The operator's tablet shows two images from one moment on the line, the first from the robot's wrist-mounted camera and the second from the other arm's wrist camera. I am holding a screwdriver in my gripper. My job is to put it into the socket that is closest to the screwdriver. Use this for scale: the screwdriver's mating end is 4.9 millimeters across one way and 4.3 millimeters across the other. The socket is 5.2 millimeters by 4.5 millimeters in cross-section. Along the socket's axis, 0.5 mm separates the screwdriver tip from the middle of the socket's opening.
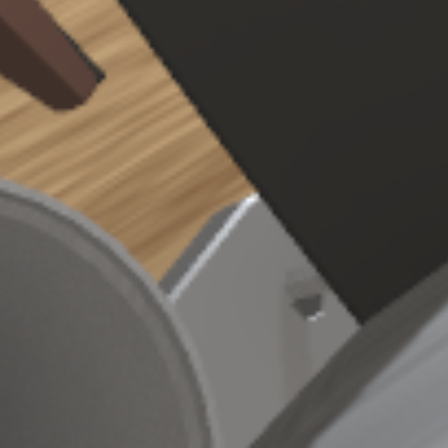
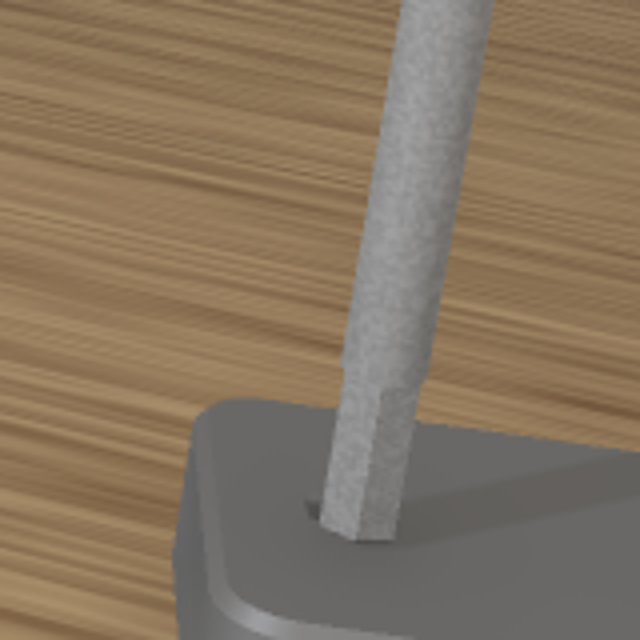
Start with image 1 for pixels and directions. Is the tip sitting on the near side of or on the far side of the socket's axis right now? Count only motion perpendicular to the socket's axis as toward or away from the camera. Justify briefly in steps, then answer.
Image 1: tip at (295, 284), socket at (309, 300)
Image 2: tip at (356, 528), socket at (350, 512)
Let g be the gap along the axis, d the offset away from image 1's camera, and s the offset downward in image 1
s ≈ -2.7 mm
In image 1 it looks -1.1 mm out along the axis: 0.58 g + 0.82 d + 0.01 s = -1.1
In image 2 it looks -0.8 mm out along the axis: 0.92 g + 0.15 d + 0.37 s = -0.8
Solving: g = 0.5 mm, d = -1.7 mm
=> near side

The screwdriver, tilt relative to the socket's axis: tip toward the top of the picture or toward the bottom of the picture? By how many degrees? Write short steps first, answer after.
Tip at (295, 284)
10 mm back along its center line: (335, 271)
If it were straight, that would be at (335, 271)
The difference has a component of 0.0 px toward the top of the picture
At about 7.35 px/mm, that's 0.0 / 7.35 = 0.0 mm
Its back end leans asin(0.0 / 10) = 0° that way
=> 0°

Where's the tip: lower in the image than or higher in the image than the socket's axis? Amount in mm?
higher, 2.7 mm
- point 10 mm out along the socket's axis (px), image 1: (348, 287)
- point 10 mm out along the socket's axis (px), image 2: (376, 357)
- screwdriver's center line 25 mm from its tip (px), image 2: (426, 126)
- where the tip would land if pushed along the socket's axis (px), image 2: (355, 535)
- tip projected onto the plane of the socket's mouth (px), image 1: (294, 285)
